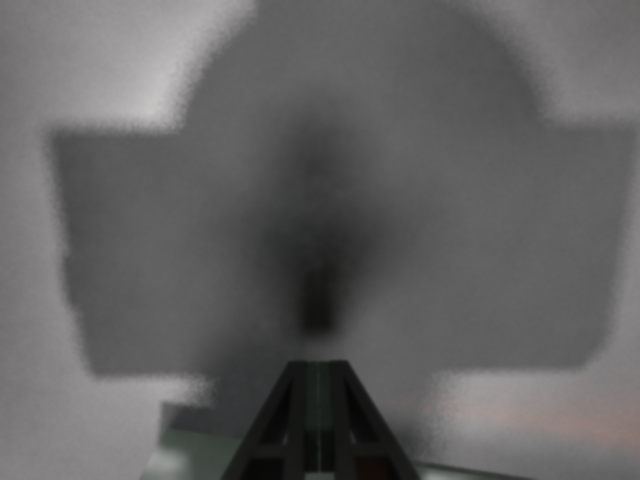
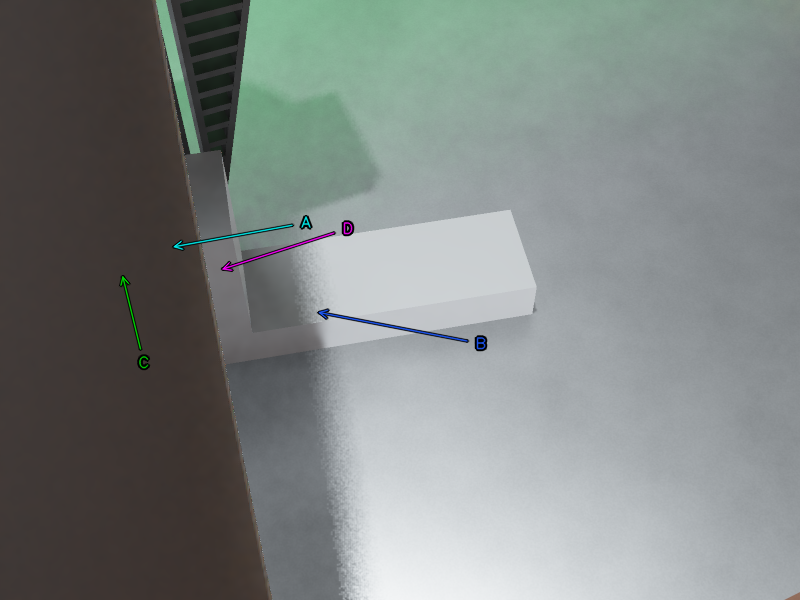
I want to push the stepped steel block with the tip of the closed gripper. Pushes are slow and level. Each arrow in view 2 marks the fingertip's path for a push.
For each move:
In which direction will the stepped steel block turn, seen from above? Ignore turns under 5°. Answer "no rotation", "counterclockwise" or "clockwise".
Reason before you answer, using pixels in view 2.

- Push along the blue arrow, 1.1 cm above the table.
Center of mass: (253, 274)
Path: (467, 341) to (319, 312)
Looking along the push, its line passes 0.1 cm left of the center of mass.
The fingertip meets that side 66° from head-on, so it slides along it, and the force ends up right of the center of mass.
That turns it counterclockwise.
Answer: counterclockwise
